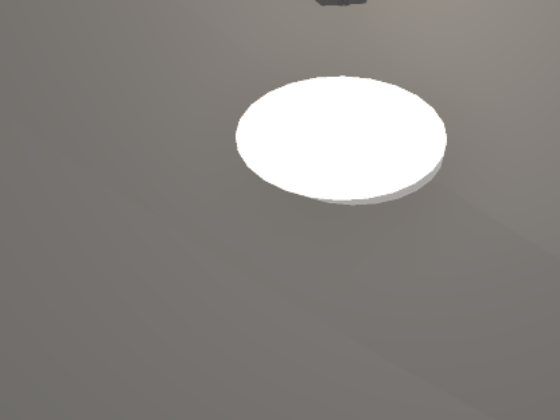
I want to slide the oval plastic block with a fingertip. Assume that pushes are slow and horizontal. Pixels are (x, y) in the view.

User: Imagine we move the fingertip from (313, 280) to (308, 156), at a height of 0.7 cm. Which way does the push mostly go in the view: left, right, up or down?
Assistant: up

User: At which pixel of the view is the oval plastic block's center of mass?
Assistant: (347, 145)

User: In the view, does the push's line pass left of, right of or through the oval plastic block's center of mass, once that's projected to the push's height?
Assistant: Left of it

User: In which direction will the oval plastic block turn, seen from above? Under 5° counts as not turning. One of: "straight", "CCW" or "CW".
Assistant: CW
